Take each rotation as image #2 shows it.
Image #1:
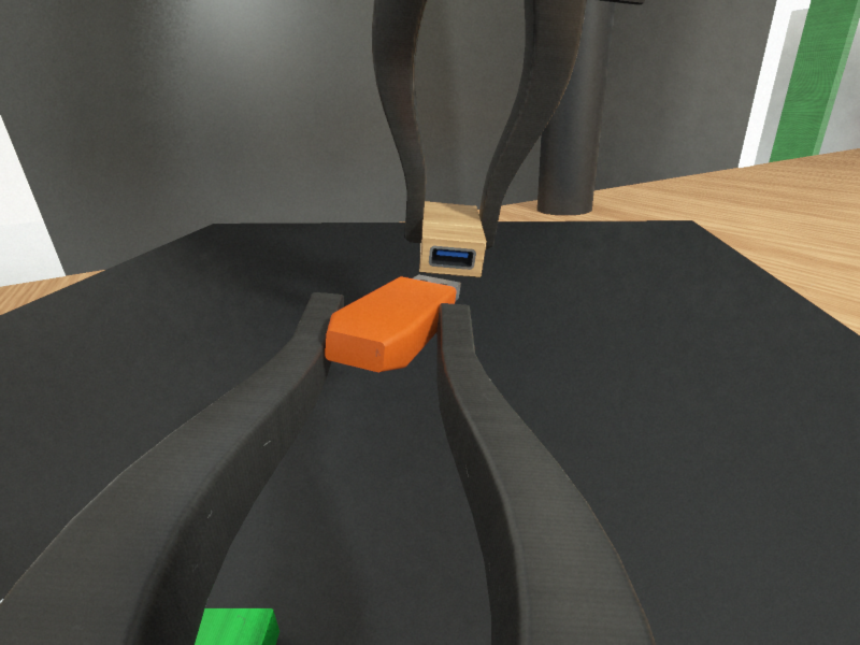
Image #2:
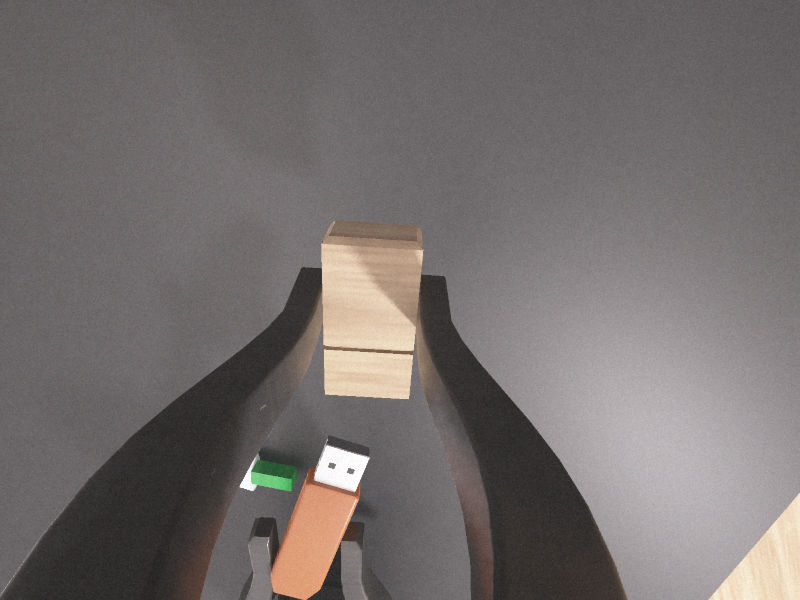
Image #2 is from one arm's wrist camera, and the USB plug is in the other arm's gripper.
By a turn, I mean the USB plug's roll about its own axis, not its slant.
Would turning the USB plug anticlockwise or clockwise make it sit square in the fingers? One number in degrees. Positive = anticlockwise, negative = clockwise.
-2
